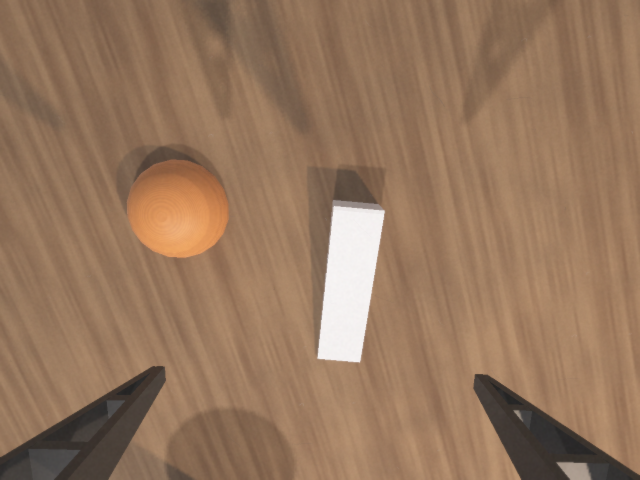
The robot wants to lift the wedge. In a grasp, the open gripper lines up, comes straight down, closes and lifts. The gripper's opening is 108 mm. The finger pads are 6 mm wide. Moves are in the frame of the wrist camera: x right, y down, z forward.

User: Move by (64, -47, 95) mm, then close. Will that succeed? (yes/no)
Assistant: no
